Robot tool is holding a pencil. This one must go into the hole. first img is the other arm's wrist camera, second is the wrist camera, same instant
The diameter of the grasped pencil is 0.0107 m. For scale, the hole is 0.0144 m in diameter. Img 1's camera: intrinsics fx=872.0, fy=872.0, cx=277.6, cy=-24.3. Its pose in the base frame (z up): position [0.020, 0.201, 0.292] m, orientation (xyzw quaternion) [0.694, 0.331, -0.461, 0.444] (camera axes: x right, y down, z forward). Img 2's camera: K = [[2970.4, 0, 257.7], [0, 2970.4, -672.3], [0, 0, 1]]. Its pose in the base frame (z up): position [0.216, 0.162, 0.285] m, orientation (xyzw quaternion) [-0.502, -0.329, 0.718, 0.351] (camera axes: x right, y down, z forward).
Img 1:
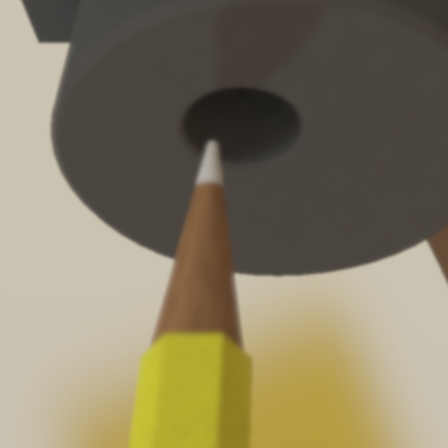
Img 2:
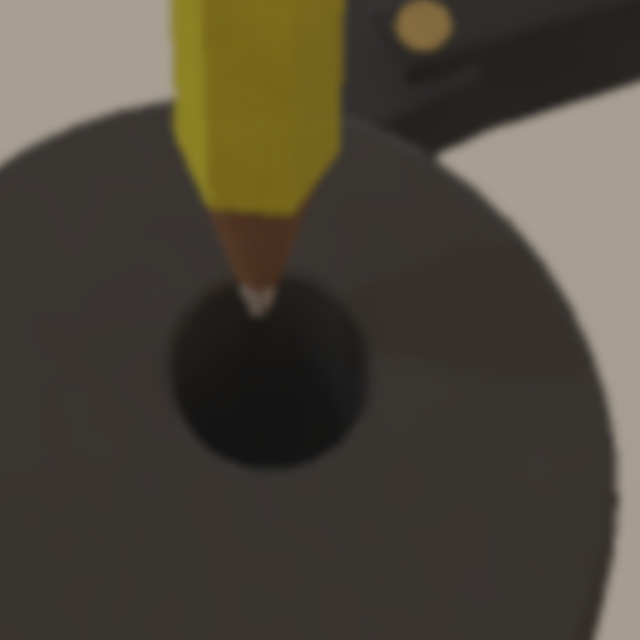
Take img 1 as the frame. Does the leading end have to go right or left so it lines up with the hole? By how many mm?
right, 3.4 mm
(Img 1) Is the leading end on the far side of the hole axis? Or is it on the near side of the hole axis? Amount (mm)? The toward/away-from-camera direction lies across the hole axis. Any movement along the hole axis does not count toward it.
near side, 0.4 mm
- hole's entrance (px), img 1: (242,130)
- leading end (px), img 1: (212,144)
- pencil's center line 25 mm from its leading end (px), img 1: (196,352)
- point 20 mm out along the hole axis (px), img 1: (236,282)
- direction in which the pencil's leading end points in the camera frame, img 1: [0.00, -0.65, 0.76]
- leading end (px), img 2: (258,308)
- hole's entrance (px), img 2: (270,368)
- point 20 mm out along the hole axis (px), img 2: (270,248)
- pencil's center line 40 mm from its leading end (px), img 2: (256,37)
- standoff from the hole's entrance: 2.6 mm
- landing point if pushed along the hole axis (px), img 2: (258,323)
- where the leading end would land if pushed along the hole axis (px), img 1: (214,126)
